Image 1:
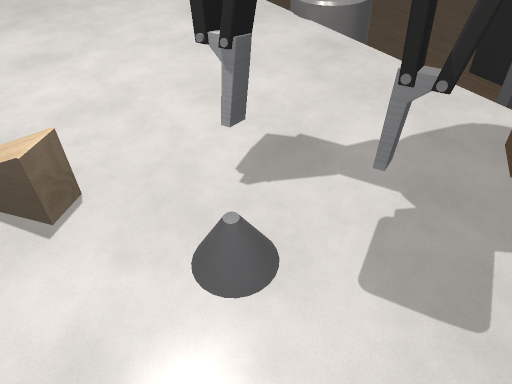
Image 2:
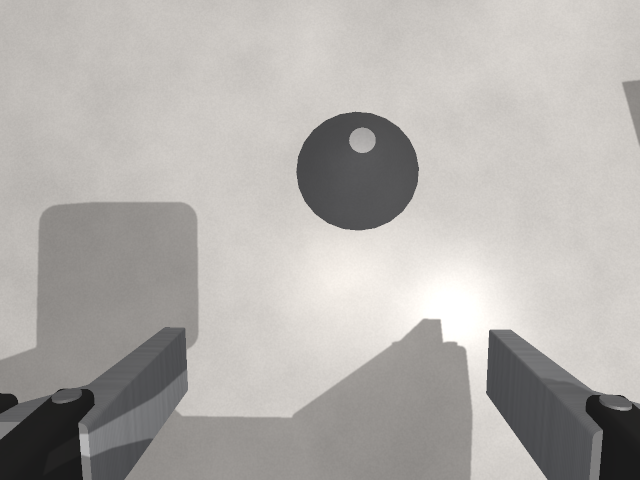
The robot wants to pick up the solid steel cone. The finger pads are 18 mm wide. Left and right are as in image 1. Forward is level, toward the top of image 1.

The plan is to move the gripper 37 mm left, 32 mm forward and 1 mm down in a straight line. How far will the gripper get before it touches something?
All the way
